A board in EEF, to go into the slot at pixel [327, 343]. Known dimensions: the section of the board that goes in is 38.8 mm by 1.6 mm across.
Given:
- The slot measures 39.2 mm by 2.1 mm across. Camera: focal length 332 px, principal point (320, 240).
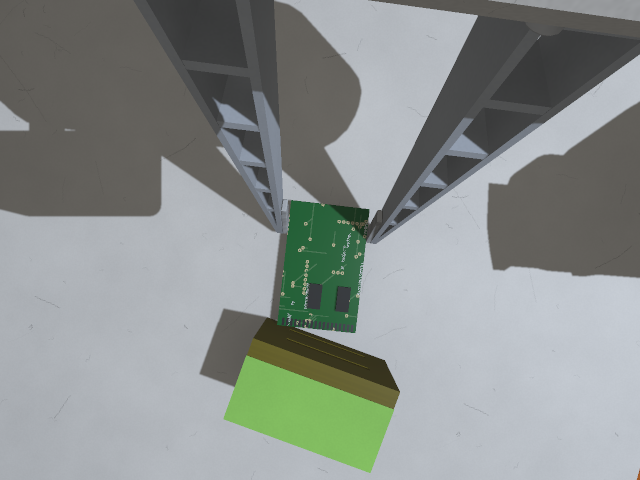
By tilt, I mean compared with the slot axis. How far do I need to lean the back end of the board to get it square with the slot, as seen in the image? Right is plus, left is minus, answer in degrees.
14°

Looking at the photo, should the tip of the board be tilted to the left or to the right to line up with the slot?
To the left.

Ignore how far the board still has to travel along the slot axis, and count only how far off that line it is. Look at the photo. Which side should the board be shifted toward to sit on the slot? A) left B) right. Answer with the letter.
B

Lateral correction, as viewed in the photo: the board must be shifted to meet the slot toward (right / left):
Right

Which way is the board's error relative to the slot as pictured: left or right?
Left
